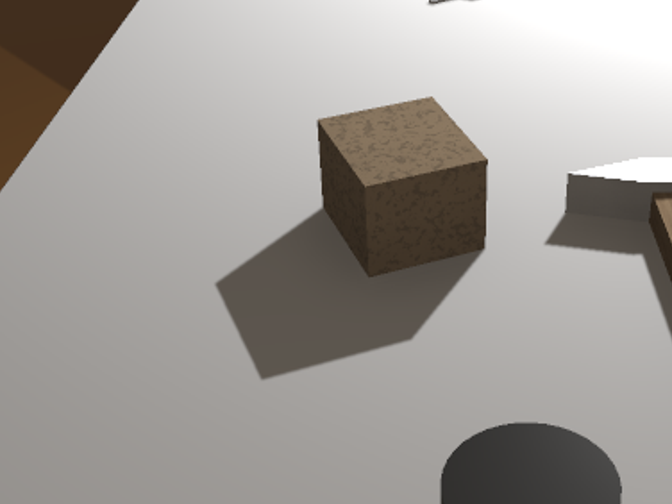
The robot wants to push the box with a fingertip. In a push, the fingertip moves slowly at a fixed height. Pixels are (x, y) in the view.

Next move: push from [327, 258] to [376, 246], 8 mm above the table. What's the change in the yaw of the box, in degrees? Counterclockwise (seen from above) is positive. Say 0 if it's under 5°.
18
